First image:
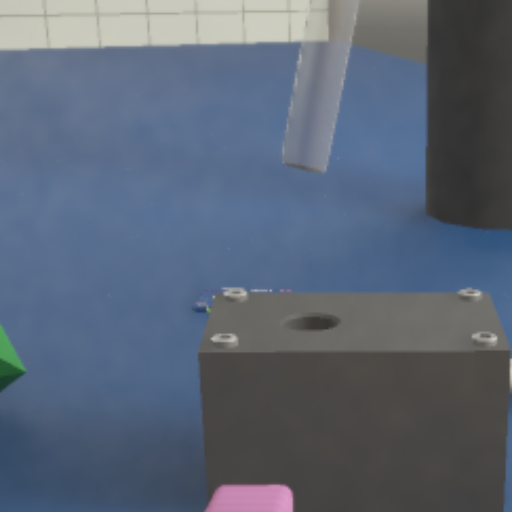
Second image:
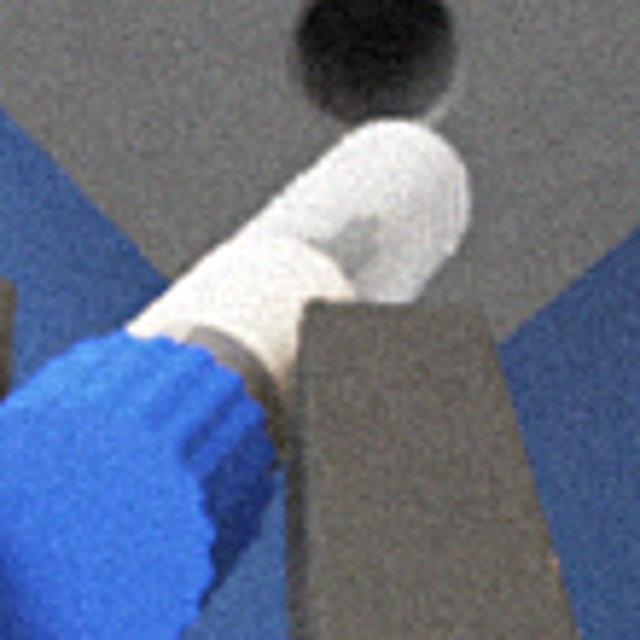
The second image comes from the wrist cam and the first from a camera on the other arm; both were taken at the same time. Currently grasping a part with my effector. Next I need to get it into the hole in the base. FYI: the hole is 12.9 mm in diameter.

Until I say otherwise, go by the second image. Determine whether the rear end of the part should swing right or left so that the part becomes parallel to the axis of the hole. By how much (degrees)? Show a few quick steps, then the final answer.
Tip at (397, 195)
50 mm back along its center line: (245, 355)
If it were straight, that would be at (439, 442)
The difference has a component of 192.8 px left
At about 18.13 px/mm, that's 192.8 / 18.13 = 10.6 mm
Its rear end leans asin(10.6 / 50) = 12° that way, so its tip points right
Answer: Right, 12°
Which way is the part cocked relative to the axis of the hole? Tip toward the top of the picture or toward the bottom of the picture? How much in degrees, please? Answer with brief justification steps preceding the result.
Tip at (397, 195)
50 mm back along its center line: (245, 355)
If it were straight, that would be at (439, 442)
The difference has a component of 80.5 px toward the top of the picture
At about 17.15 px/mm, that's 80.5 / 17.15 = 4.7 mm
Its rear end leans asin(4.7 / 50) = 5° that way, so its tip points toward the bottom of the picture
Answer: Down, 5°
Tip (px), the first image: (303, 167)
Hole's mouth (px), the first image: (310, 321)
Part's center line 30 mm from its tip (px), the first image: (328, 31)
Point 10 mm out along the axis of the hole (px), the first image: (309, 281)
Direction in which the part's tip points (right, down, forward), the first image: [-0.22, 0.92, 0.32]
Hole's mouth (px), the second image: (377, 55)
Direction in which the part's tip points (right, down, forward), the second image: [0.19, -0.19, 0.96]
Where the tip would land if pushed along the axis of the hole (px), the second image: (375, 69)
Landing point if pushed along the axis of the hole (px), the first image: (307, 320)
